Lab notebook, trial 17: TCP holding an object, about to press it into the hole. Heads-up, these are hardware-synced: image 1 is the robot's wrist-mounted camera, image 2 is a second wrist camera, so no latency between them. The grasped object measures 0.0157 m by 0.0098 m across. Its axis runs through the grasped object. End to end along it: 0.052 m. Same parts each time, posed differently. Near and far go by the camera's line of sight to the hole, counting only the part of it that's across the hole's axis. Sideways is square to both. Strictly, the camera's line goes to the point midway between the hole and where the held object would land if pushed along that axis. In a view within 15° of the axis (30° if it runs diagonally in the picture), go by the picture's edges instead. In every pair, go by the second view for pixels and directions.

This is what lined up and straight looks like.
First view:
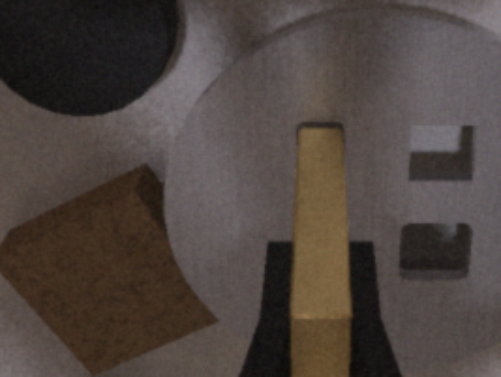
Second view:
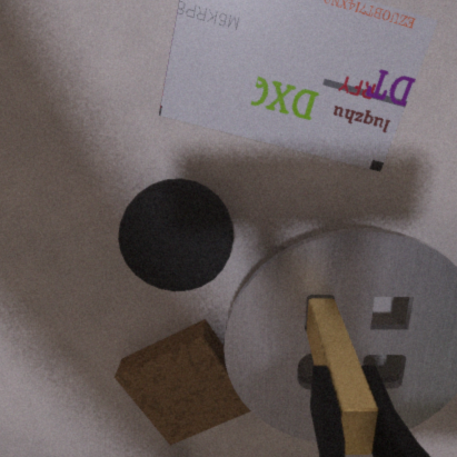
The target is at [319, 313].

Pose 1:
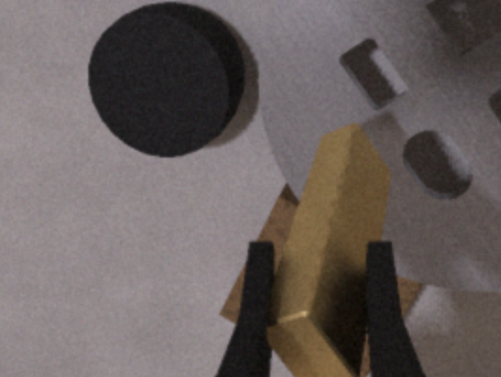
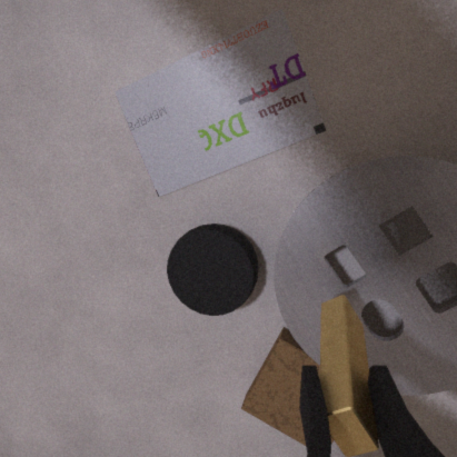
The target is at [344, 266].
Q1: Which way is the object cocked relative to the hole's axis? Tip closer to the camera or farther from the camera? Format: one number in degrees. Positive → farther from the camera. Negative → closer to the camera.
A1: -10
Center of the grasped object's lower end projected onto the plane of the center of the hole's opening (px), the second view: [341, 295]
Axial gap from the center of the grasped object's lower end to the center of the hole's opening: 19 mm

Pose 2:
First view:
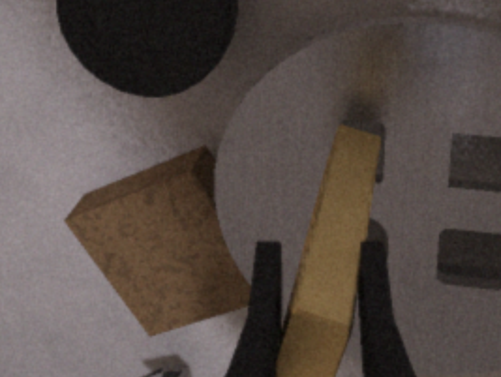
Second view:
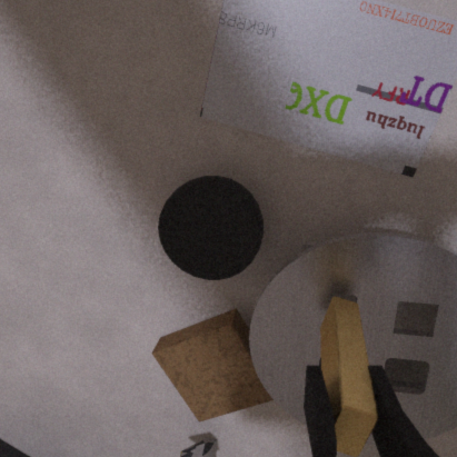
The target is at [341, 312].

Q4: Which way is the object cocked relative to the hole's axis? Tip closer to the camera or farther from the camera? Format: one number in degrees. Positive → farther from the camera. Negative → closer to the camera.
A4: 0
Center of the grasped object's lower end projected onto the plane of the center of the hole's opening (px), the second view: [337, 306]
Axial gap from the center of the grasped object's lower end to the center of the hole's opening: 7 mm

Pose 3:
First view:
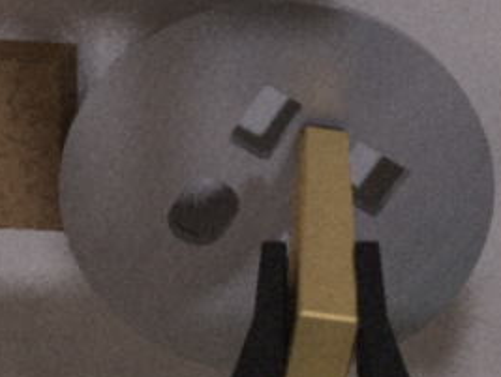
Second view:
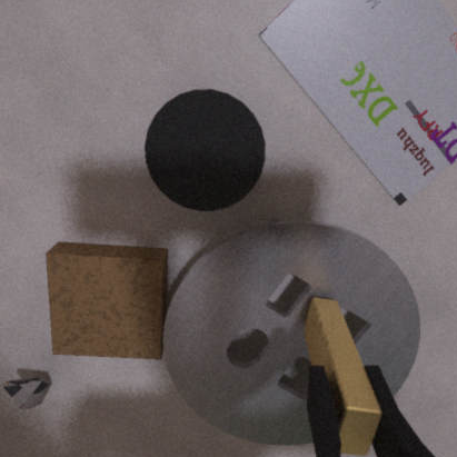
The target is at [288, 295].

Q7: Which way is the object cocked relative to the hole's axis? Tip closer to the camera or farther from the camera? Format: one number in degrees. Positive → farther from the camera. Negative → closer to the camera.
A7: -2
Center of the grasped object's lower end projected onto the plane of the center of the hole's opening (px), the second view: [318, 312]
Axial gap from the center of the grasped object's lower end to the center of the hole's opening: 3 mm

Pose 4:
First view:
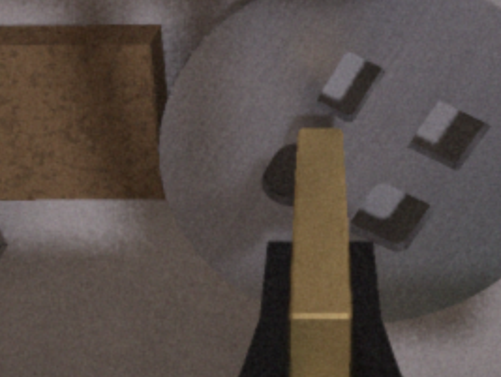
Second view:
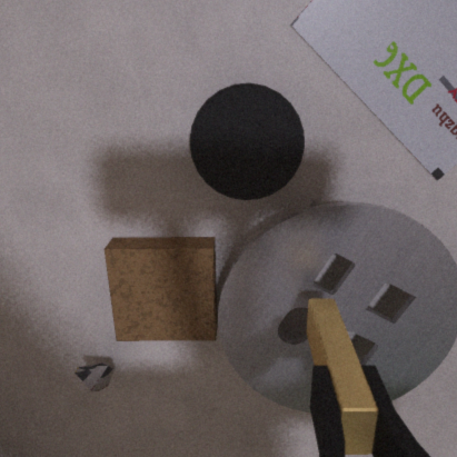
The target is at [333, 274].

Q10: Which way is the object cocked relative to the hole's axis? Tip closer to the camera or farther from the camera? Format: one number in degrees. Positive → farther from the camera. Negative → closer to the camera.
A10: 0
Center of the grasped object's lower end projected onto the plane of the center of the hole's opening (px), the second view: [314, 298]
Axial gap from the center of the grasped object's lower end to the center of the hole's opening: 12 mm
